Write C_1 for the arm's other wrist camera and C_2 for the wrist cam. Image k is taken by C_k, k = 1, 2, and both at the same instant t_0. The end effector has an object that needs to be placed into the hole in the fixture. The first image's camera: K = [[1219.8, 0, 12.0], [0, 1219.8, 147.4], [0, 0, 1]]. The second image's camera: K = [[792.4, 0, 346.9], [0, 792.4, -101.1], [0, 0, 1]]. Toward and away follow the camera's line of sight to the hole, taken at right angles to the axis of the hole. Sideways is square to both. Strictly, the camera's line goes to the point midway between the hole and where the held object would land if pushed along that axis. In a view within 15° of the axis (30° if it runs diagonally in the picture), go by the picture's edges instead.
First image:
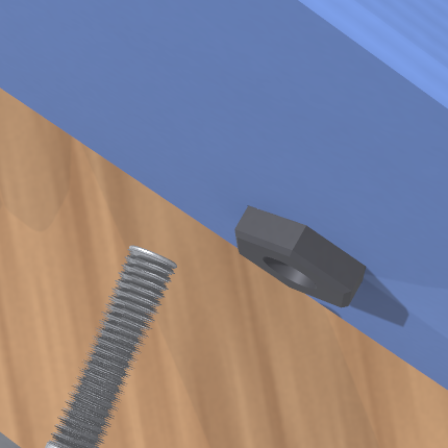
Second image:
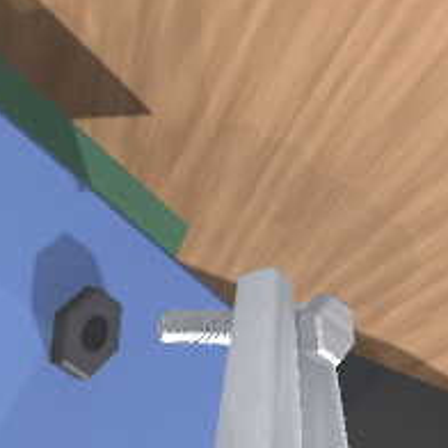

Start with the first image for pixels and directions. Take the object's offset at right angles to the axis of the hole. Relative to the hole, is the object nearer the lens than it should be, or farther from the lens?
Farther
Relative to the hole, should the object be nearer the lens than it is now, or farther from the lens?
Nearer
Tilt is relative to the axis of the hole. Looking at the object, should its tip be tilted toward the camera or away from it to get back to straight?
away
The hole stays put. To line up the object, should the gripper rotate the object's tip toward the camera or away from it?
Rotate the tip 3.7° away from the camera.
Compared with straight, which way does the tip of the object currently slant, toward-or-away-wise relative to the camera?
Toward the camera
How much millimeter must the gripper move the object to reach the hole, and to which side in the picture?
9.2 mm to the right
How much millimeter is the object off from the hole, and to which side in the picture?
9.2 mm to the left
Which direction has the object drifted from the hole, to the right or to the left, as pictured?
It has drifted to the left.
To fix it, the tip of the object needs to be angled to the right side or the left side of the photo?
It needs to be angled to the right side.
